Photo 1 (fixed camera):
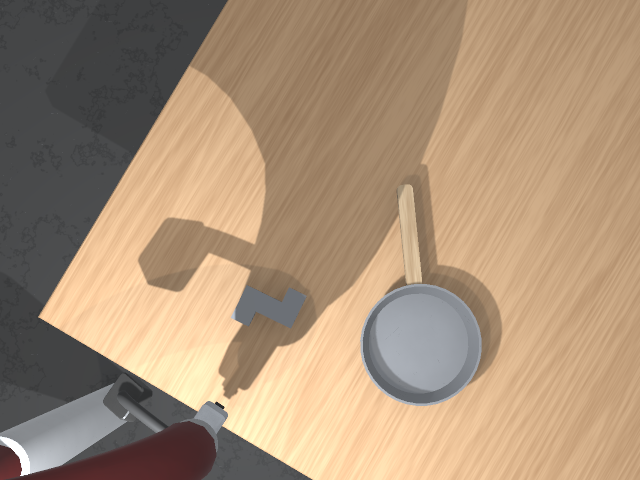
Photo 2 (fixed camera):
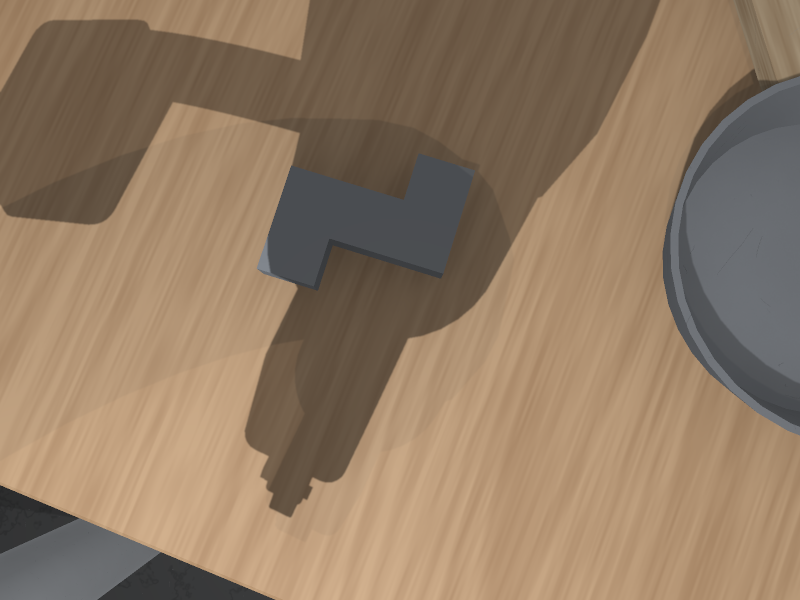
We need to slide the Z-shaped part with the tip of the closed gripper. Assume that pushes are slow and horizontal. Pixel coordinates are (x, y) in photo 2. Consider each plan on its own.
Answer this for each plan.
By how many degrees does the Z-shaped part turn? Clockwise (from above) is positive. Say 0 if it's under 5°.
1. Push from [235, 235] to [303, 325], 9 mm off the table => -30
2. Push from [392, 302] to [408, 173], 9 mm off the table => -54
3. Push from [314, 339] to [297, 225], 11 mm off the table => 35
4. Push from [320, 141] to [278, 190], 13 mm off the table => -20
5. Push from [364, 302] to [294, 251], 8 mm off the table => 20
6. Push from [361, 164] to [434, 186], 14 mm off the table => 14
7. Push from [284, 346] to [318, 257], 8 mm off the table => 12
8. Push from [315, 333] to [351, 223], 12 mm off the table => 12
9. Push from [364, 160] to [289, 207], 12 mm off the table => -25
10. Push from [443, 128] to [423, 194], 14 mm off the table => 16
